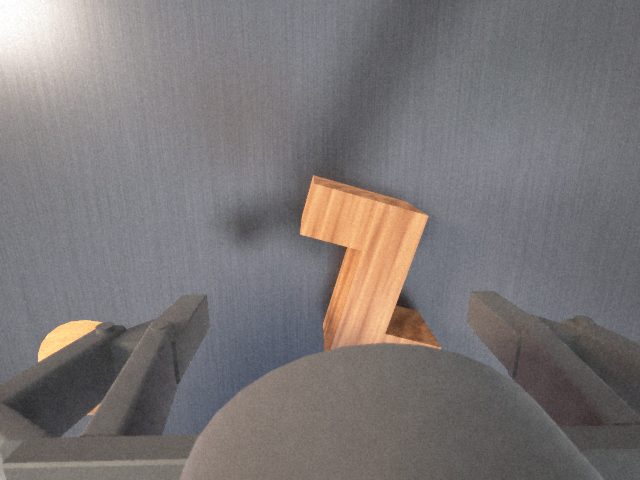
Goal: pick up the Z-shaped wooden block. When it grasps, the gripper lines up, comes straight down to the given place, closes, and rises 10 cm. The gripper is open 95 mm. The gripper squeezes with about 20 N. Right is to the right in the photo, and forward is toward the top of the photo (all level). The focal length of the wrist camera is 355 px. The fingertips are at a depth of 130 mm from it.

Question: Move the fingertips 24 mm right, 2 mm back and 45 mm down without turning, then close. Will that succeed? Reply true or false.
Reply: true

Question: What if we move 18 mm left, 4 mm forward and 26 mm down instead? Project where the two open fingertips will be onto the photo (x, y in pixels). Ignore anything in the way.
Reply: [182, 274] and [403, 272]
